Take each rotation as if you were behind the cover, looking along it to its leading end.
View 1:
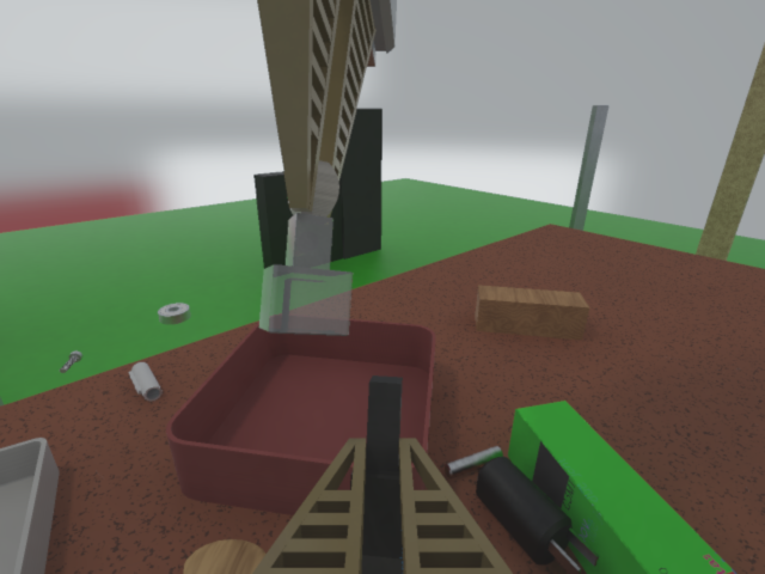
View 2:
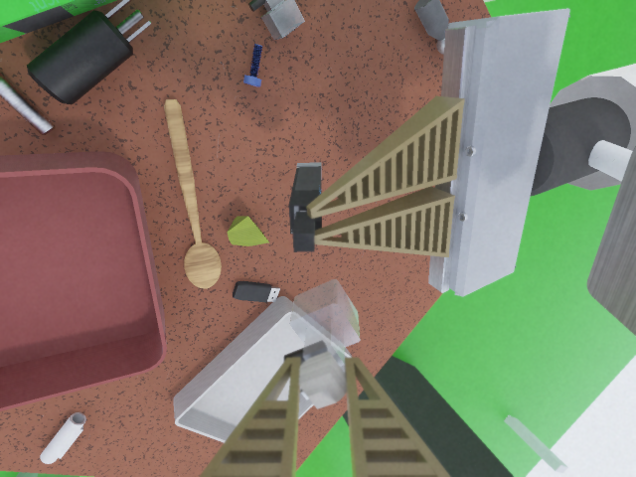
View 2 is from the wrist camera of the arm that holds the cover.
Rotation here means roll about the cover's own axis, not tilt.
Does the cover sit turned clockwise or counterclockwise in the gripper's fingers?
Counterclockwise
